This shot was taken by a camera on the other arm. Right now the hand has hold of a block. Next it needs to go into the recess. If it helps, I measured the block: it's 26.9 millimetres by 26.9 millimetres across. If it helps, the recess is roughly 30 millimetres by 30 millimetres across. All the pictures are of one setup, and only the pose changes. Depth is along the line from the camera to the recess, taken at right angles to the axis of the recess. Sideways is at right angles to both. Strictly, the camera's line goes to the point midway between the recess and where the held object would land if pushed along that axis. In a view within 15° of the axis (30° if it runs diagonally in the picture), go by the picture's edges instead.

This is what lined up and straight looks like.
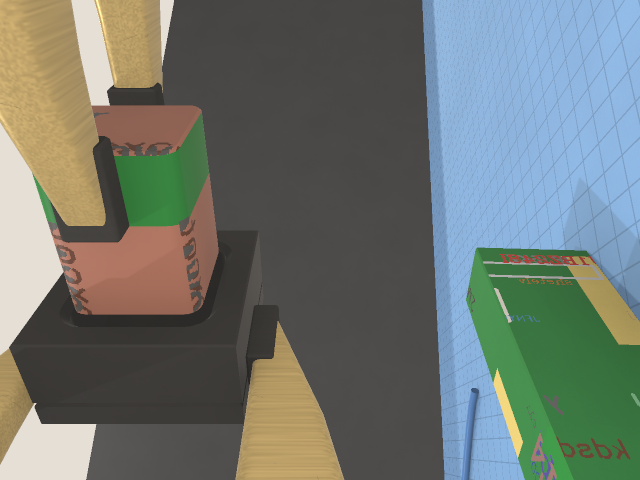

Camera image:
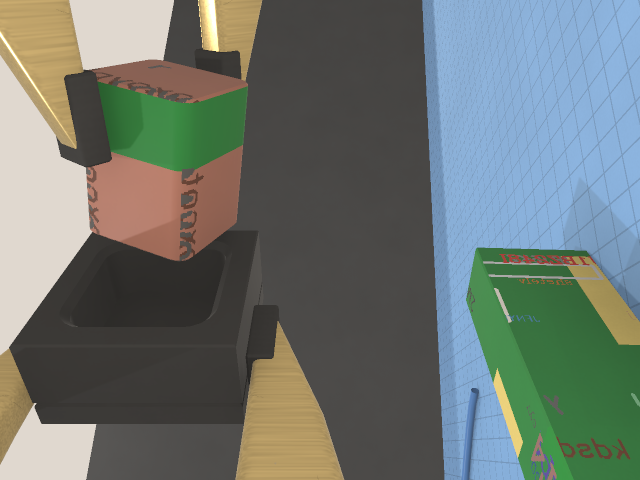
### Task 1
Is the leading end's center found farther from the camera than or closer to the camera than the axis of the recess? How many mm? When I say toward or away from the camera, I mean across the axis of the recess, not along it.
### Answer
14 mm farther
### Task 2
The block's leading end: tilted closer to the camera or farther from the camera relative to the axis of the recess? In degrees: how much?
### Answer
0 degrees
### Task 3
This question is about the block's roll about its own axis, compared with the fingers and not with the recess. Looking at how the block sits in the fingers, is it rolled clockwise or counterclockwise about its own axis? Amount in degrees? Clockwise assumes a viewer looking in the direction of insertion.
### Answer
19 degrees counterclockwise
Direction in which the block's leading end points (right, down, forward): [-0.15, 0.87, 0.47]

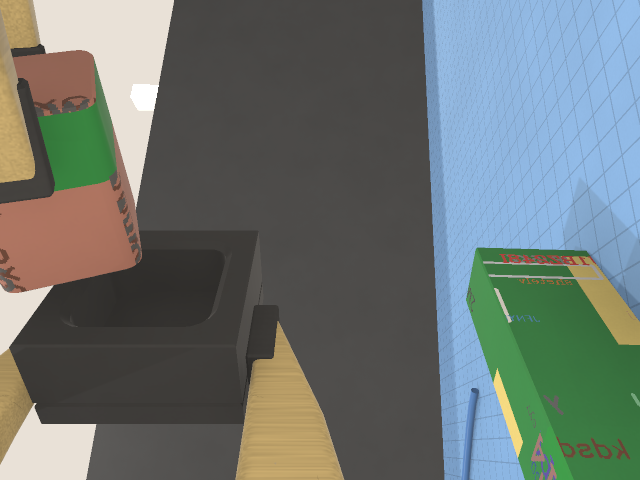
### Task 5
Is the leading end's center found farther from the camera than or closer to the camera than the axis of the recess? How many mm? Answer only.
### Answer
7 mm farther
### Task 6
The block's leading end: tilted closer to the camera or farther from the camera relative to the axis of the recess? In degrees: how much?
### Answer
8 degrees farther
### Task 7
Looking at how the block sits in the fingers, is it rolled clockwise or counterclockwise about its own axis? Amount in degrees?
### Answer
2 degrees clockwise
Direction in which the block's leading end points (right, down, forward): [0.00, 0.76, 0.65]

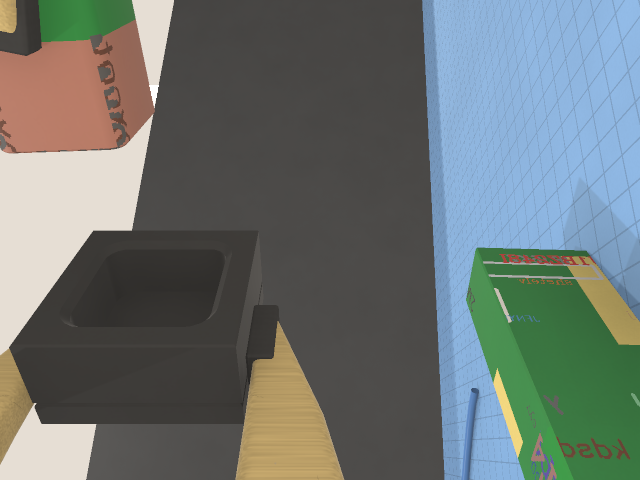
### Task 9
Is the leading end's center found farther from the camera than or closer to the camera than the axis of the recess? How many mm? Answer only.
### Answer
22 mm farther
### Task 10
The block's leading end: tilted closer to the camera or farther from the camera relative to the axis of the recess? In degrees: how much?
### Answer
1 degree closer
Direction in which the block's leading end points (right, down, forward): [0.04, 0.85, 0.52]

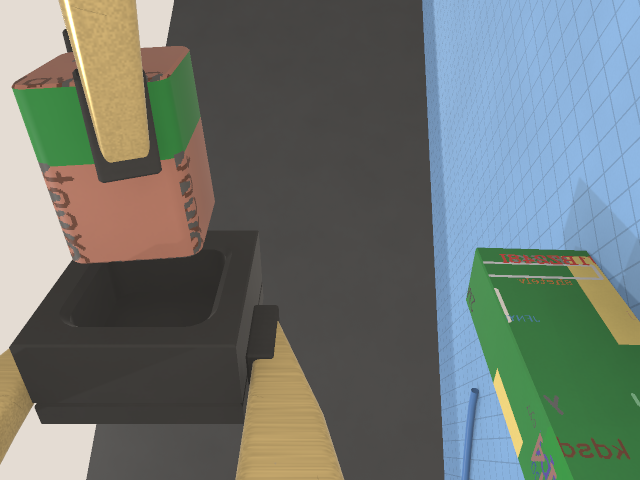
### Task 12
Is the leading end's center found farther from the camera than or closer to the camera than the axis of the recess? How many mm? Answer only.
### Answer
4 mm farther
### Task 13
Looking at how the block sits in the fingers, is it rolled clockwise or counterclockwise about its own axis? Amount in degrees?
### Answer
22 degrees clockwise
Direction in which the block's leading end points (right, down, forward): [0.04, 0.85, 0.53]

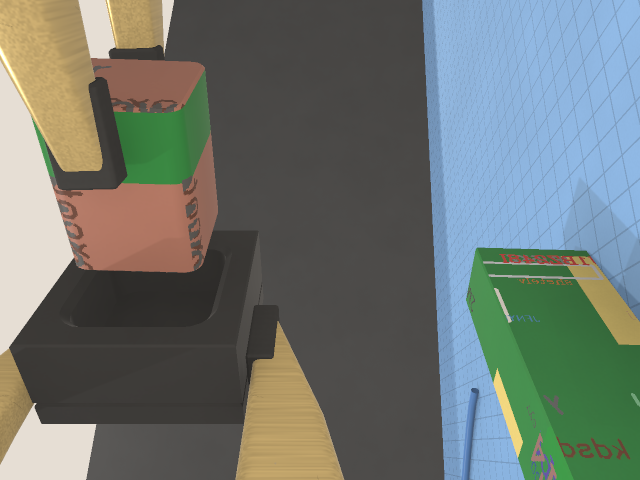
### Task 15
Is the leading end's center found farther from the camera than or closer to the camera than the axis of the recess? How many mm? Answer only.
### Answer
5 mm farther
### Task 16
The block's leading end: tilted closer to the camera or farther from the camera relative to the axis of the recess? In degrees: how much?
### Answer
5 degrees farther
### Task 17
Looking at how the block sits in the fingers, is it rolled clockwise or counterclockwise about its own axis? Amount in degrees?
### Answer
0 degrees
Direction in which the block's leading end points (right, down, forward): [-0.04, 0.81, 0.59]

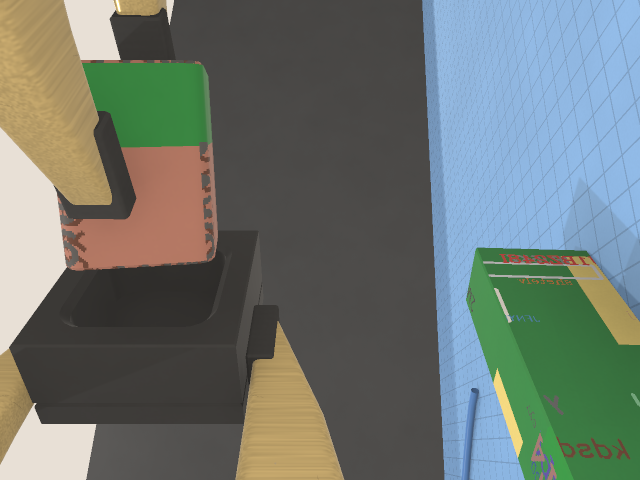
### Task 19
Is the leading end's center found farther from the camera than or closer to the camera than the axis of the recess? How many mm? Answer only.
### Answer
7 mm closer
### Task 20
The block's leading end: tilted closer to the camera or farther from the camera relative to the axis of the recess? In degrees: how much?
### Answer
19 degrees closer
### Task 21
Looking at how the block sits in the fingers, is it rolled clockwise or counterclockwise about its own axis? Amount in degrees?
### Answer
10 degrees counterclockwise
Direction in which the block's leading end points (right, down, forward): [0.02, 0.98, 0.21]
